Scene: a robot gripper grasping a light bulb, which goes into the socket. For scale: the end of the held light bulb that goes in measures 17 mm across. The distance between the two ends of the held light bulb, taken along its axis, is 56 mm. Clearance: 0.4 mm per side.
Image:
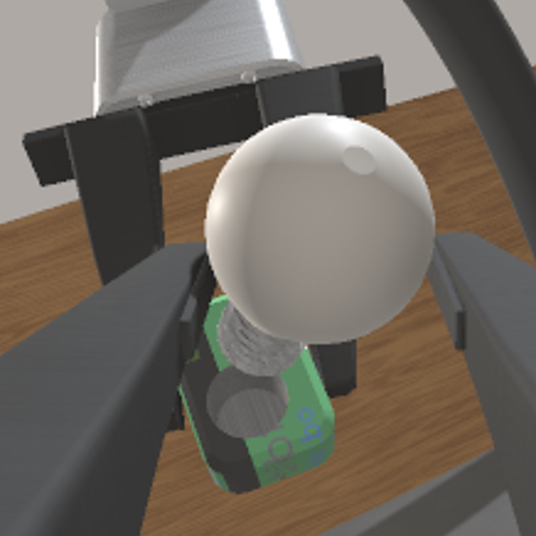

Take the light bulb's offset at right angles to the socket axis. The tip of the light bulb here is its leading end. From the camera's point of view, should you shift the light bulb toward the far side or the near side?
The near side

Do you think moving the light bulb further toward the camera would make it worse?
No

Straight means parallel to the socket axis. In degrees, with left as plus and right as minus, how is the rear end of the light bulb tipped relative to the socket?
-20°
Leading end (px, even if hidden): [258, 338]
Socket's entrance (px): [247, 399]
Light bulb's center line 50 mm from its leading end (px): [345, 184]
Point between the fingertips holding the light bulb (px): [321, 250]
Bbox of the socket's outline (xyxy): [206, 361, 288, 438]
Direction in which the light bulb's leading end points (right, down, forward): [-0.27, 0.54, 0.80]
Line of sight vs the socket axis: 21 degrees
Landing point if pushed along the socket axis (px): [267, 385]
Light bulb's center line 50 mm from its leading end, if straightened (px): [229, 194]
